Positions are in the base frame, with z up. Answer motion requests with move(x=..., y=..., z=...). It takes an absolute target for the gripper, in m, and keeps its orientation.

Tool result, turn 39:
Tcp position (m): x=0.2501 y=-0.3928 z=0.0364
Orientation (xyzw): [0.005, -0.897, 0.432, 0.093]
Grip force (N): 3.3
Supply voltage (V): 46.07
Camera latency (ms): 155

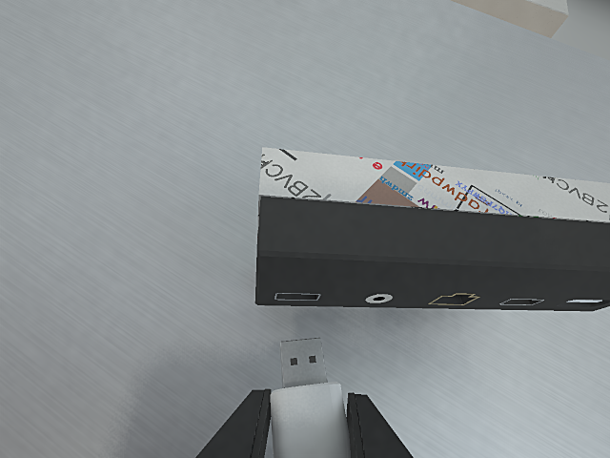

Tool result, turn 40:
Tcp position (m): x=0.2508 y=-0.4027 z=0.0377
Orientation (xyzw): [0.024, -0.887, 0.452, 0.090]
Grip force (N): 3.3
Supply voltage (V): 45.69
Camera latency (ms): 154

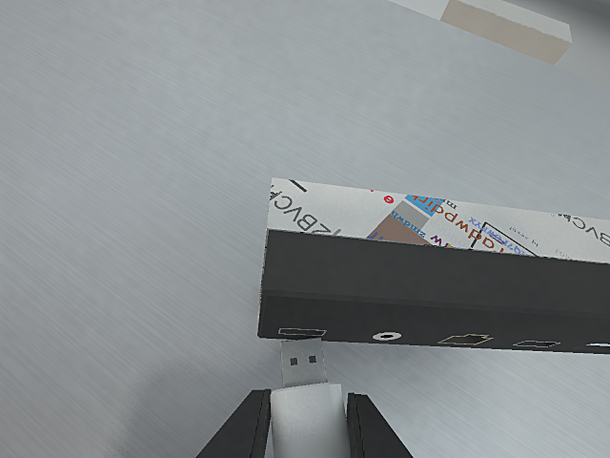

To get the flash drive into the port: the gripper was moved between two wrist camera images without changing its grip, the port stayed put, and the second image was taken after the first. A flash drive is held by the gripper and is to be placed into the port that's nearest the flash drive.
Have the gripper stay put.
move(x=0.2508, y=-0.4027, z=0.0377)
